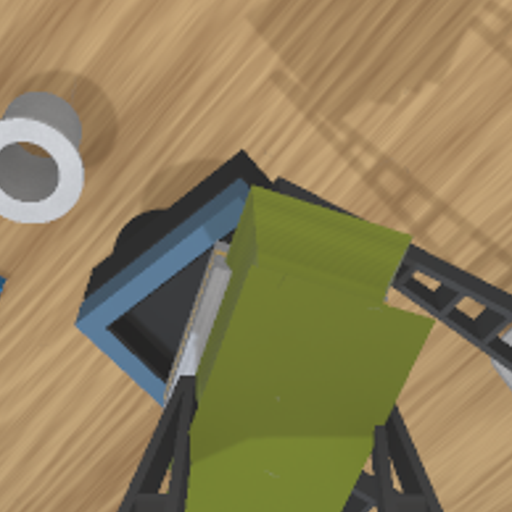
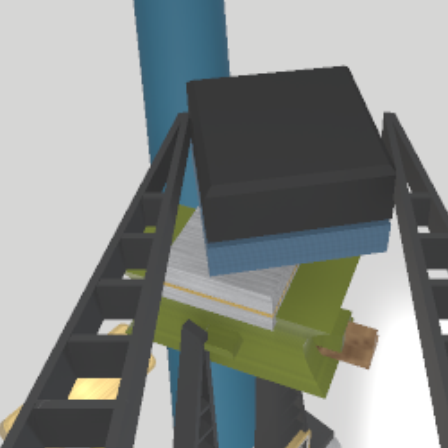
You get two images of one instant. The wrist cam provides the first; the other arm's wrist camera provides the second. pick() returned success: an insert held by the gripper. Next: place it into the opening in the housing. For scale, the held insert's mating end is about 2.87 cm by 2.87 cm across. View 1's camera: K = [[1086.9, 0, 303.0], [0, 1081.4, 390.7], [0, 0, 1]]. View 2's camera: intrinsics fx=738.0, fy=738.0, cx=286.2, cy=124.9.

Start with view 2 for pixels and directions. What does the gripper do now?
Turn the insert 31 degrees clockwise, as seen from its tail end. Shift the insert 10.6 mm to the right and 1.7 mm further from the camera. Then guide it straight in.

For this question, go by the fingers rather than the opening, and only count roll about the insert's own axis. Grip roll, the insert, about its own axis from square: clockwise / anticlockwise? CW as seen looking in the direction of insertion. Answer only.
Clockwise

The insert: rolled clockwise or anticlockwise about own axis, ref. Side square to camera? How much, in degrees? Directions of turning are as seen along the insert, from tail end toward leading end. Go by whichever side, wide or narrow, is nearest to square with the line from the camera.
Anticlockwise, 25 degrees

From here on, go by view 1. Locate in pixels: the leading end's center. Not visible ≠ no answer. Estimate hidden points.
[273, 334]

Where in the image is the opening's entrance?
[227, 337]

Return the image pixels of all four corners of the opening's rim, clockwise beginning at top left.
[109, 328], [235, 231], [343, 347], [220, 432]

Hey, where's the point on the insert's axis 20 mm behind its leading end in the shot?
[275, 402]

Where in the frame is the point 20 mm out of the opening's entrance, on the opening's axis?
[222, 399]

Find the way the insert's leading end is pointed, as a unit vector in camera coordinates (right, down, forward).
[-0.04, -0.56, 0.83]

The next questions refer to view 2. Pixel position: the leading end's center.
[237, 238]

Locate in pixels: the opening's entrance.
[282, 201]

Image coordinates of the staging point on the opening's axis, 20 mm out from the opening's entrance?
[281, 259]

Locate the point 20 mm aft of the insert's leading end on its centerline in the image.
[239, 294]

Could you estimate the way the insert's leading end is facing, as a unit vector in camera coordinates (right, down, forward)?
[0.01, -0.80, -0.60]

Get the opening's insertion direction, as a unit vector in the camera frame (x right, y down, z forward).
[0.02, -0.78, -0.62]

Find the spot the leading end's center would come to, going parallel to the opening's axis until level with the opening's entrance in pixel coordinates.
[236, 206]

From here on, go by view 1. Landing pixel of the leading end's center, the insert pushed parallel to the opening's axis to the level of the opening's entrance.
[273, 304]

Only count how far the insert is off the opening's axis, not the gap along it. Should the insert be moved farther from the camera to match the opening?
Yes

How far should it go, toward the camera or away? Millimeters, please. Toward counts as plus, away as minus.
-7.3 mm
